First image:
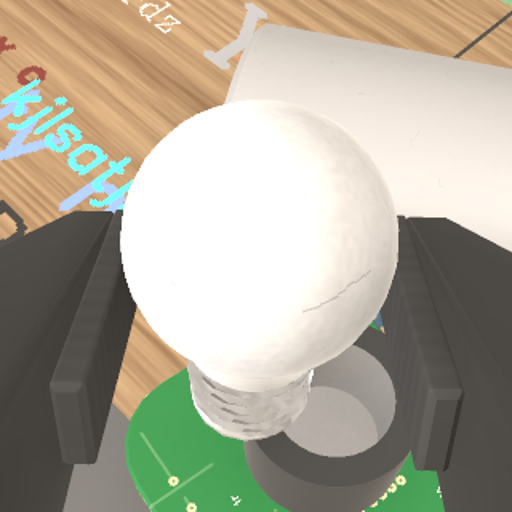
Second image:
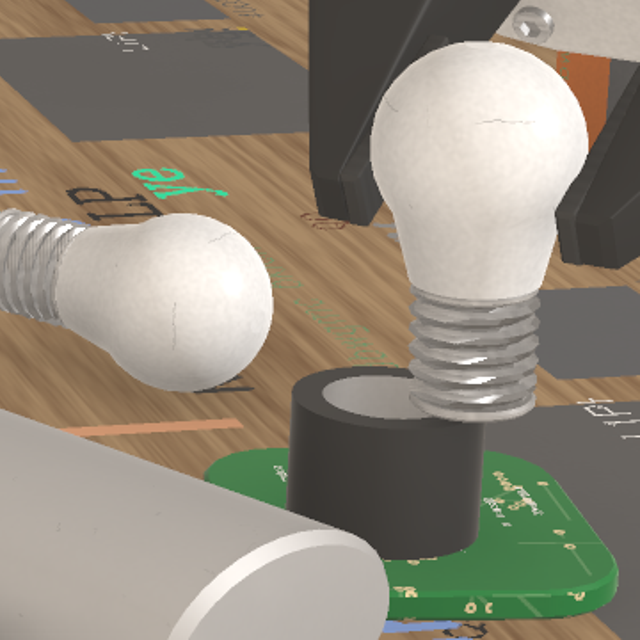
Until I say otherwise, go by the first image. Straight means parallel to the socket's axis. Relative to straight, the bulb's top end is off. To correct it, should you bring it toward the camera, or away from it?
toward

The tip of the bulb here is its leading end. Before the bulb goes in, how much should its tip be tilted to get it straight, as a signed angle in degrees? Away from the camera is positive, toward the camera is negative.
+2°

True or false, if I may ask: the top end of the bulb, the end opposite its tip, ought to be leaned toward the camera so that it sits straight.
True

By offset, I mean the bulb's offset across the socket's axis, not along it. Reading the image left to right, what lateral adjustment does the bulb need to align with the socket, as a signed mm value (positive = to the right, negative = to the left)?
+10 mm

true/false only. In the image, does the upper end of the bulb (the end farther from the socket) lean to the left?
false

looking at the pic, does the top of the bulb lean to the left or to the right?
right
